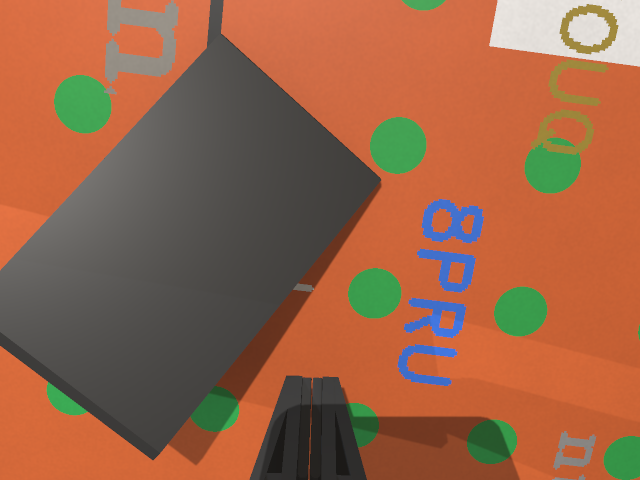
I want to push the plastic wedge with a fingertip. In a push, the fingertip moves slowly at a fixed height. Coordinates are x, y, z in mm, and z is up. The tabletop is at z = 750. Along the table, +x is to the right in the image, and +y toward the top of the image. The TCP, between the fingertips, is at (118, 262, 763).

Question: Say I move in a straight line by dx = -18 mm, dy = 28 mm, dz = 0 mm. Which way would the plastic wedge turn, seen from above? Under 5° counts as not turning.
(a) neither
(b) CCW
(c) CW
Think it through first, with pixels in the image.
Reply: The push goes from (311, 398) to (210, 255).
In the image, it goes mostly up.
The center of mass is at (166, 265). Projected to the push's height, it's at (161, 271).
The push's line passes right of the center of mass.
Pushing up, right of the center of mass, turns it counterclockwise.
Answer: b
